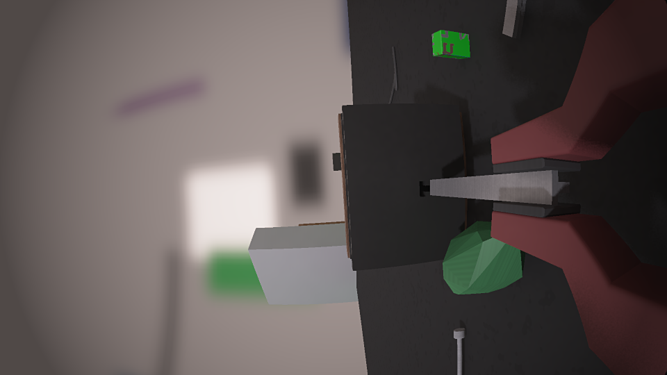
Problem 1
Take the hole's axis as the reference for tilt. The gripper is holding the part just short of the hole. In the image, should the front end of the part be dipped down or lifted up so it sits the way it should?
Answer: up

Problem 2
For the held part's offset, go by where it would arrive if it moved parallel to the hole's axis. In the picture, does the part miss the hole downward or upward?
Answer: It misses upward in the picture.

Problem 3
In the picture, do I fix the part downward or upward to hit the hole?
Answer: Fix it downward in the picture.

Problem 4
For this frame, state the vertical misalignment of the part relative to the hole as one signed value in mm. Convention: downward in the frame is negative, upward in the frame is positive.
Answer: +1.8 mm
